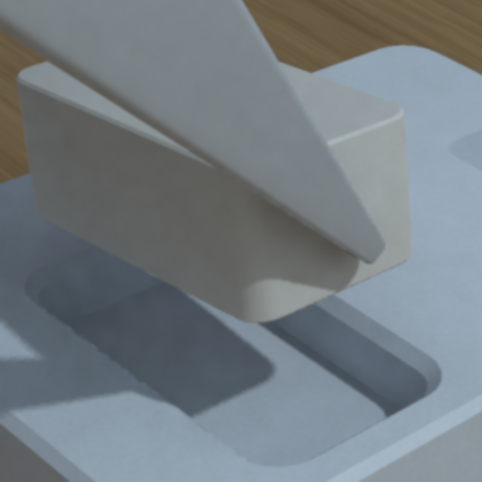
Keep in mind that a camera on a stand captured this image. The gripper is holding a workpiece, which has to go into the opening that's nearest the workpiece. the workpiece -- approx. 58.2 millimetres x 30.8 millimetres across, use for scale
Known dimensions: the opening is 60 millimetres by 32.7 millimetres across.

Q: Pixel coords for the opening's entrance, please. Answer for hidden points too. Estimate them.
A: (229, 328)

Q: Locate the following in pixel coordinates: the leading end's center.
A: (218, 232)

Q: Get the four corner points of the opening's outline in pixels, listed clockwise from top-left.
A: (23, 282), (193, 214), (443, 376), (273, 468)

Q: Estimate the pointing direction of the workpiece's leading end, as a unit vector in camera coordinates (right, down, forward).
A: [0.02, 0.91, 0.40]

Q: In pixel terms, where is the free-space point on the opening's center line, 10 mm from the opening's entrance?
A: (229, 272)

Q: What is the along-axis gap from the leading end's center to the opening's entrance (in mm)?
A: 14

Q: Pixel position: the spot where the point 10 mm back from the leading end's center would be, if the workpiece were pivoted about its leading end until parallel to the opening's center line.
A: (218, 174)

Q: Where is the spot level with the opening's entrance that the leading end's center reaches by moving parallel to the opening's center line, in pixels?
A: (218, 311)

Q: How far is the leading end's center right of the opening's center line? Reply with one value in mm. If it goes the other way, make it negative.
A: -2

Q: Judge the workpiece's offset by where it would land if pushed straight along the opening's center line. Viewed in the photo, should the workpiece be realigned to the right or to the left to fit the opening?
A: Right

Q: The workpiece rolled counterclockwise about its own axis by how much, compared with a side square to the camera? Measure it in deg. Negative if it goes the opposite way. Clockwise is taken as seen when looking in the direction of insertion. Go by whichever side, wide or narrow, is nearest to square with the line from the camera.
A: 34

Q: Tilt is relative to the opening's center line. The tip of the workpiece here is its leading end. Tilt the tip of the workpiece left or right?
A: Left

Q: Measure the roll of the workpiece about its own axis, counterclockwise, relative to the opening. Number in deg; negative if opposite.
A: -1

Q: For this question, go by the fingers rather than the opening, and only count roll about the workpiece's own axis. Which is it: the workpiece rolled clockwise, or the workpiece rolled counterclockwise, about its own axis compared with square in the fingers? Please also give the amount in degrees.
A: 1° clockwise

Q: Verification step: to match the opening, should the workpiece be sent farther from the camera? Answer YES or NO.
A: NO

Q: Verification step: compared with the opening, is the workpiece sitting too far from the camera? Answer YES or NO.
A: YES

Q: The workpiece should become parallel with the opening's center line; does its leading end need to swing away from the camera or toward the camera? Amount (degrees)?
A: 7° away
